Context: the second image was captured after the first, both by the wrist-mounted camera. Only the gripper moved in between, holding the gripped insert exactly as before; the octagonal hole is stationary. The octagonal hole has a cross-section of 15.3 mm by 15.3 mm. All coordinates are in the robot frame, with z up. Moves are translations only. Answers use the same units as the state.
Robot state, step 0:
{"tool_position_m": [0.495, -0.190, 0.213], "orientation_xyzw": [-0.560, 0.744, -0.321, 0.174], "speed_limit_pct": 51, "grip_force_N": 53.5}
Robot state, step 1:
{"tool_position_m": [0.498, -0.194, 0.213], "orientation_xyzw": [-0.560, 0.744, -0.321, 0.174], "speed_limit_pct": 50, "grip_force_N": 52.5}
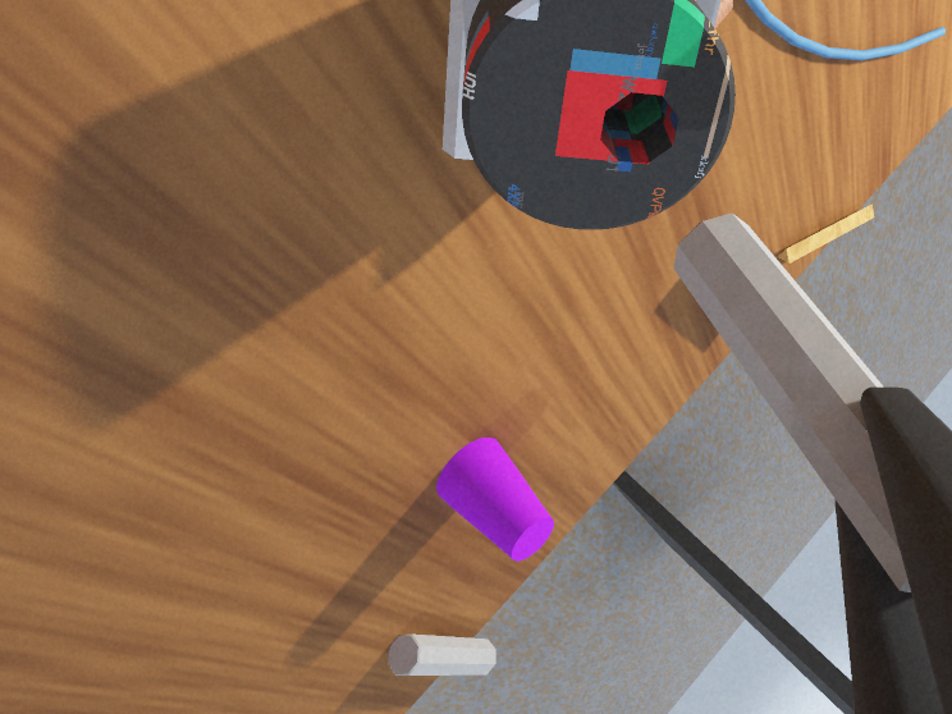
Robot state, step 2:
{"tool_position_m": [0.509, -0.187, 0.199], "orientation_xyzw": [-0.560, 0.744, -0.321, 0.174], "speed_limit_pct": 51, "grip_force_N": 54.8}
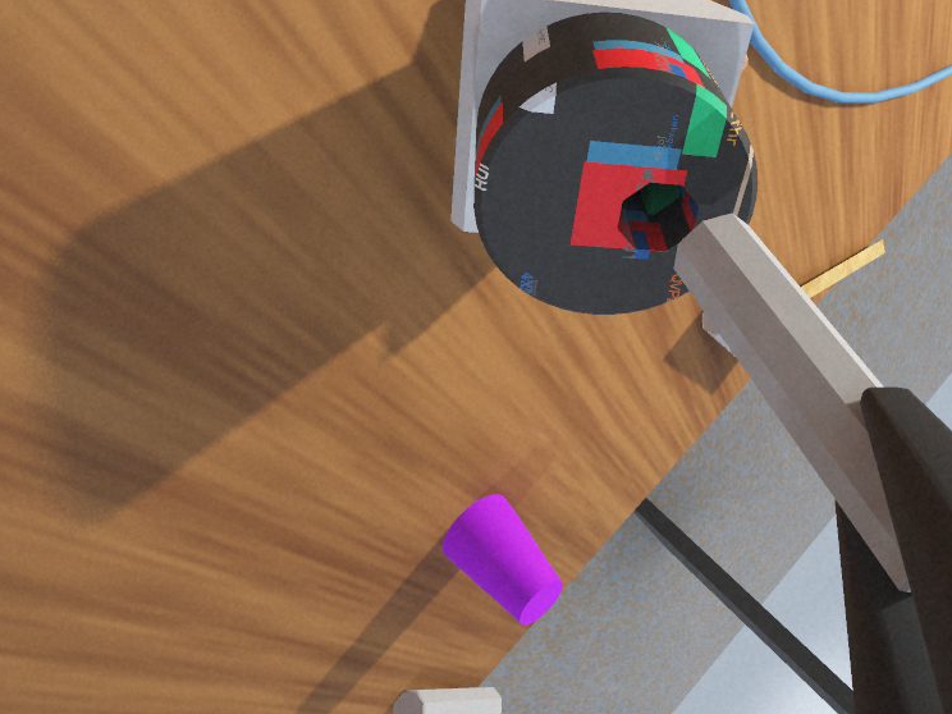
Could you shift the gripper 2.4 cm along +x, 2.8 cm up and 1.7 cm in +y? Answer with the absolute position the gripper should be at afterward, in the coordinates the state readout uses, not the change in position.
[0.533, -0.170, 0.227]
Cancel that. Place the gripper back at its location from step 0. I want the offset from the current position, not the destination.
[-0.014, -0.003, 0.014]
